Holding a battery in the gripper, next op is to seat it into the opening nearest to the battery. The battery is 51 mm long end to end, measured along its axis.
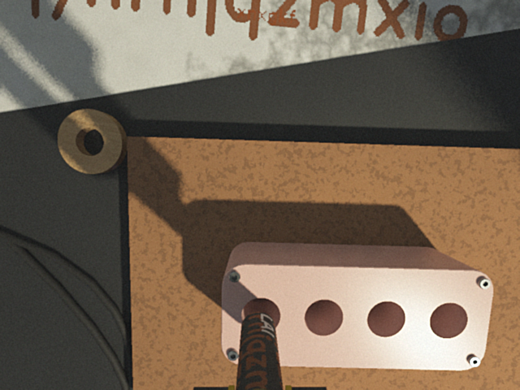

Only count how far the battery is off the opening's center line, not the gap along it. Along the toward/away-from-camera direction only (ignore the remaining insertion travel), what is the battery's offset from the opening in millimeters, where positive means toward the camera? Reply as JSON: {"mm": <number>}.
{"mm": -1.4}
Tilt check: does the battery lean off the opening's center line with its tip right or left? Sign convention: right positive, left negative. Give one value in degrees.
-1
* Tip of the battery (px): [258, 327]
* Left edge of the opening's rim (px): [241, 316]
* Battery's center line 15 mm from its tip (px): [258, 352]
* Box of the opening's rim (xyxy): [241, 297, 280, 334]
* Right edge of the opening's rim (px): [280, 315]
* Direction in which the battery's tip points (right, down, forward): [-0.02, -0.11, 0.99]
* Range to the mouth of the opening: 13.0 cm
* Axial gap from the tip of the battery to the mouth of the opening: 6.0 mm
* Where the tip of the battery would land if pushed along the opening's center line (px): [258, 319]
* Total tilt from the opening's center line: 1 deg
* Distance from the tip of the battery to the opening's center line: 1.9 mm
